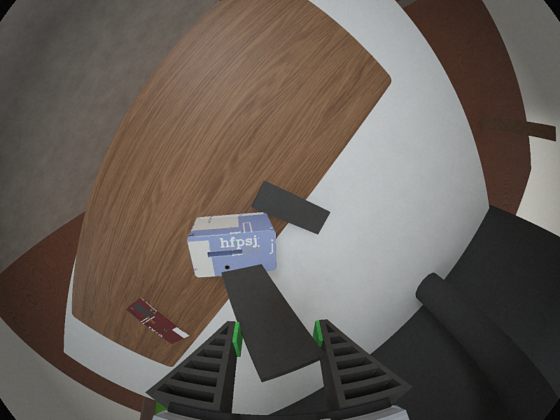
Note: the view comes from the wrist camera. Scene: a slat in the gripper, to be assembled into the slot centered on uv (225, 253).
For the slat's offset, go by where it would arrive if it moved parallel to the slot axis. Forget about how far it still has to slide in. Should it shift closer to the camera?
No

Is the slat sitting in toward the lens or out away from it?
in

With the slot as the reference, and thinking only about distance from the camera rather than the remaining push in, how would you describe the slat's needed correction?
Further from the camera

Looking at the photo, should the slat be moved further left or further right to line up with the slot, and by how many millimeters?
Further left, 15.1 mm

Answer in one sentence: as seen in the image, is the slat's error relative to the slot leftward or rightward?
Its error is rightward.

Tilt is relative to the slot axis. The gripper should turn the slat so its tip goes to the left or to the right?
So the tip goes to the right.
